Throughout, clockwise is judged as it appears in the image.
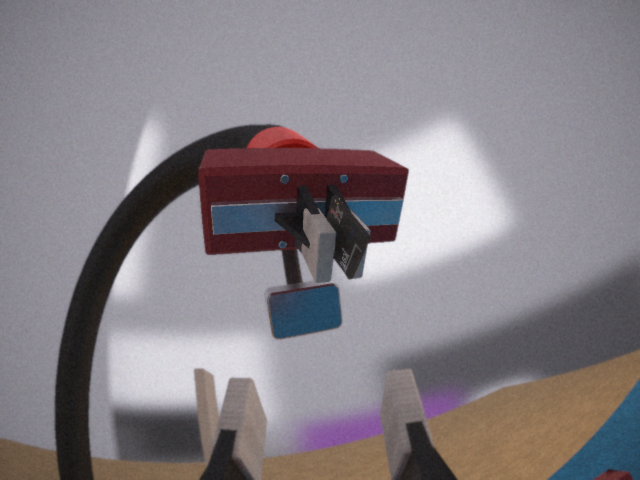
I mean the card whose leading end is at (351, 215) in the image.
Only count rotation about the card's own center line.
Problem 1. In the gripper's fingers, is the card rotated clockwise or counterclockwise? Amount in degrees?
counterclockwise, 20 deg
